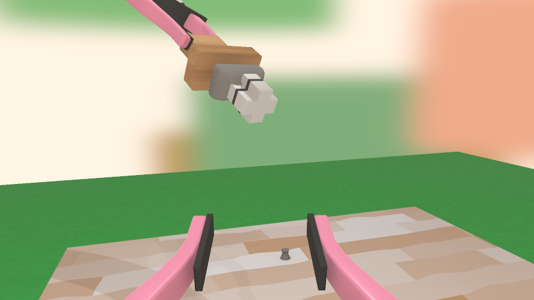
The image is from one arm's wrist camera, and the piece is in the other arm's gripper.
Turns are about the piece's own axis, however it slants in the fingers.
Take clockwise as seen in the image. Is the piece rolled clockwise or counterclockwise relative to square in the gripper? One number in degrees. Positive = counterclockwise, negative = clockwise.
21
